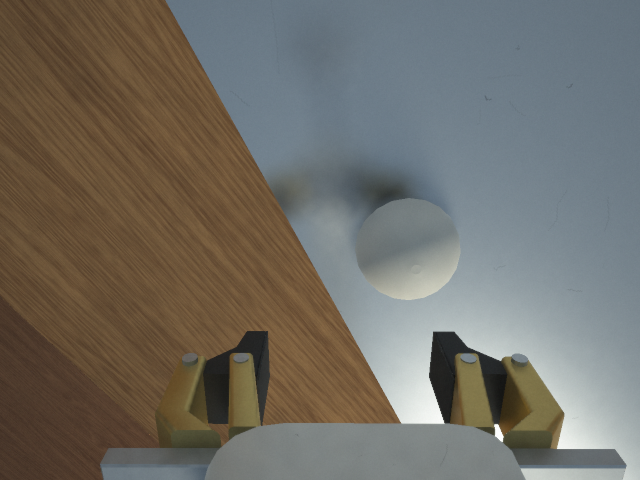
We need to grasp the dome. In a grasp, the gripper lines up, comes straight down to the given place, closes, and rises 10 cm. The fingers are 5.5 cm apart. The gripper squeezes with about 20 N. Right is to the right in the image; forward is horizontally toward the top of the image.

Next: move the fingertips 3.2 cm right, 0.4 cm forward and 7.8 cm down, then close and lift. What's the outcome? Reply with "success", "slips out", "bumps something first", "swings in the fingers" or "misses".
success

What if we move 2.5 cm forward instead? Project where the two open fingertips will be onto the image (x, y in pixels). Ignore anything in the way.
(266, 287) and (437, 288)
